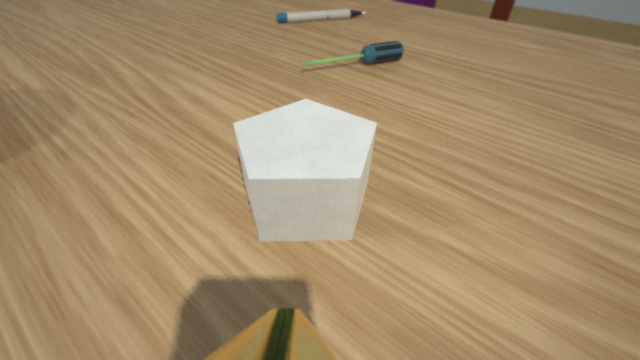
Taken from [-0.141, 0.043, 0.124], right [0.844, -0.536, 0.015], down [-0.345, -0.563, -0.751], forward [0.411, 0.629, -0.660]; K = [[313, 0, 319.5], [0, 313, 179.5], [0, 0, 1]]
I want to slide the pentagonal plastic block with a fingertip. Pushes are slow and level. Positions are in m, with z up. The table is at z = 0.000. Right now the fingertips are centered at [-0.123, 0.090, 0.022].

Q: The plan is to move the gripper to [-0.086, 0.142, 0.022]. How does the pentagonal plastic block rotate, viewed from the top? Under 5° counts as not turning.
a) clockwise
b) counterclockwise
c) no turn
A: c
